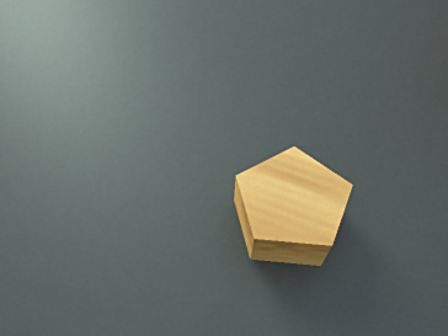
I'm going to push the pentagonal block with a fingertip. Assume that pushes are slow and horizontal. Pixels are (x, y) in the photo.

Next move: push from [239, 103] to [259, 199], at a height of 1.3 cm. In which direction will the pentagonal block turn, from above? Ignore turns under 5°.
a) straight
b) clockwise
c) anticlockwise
c
